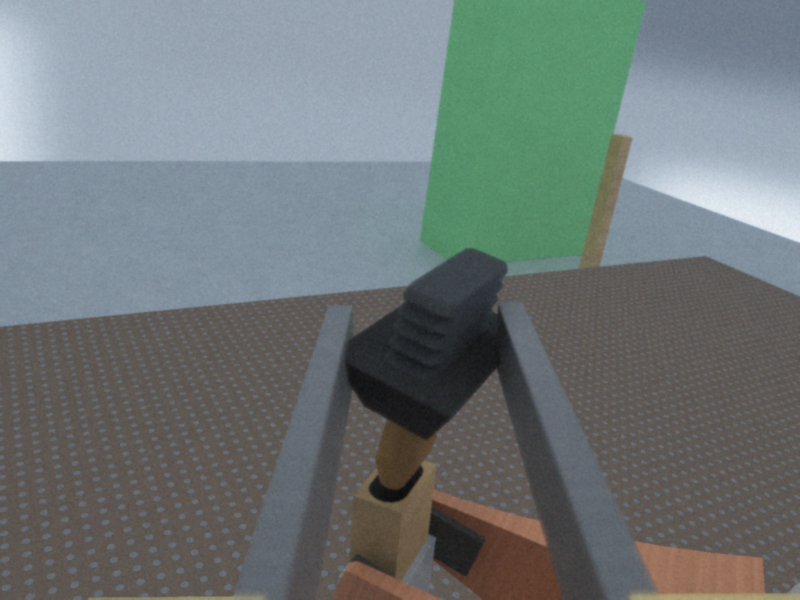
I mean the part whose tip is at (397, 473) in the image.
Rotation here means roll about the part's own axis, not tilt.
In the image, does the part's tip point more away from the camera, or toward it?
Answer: away

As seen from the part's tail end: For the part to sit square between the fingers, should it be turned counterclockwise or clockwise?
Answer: counterclockwise
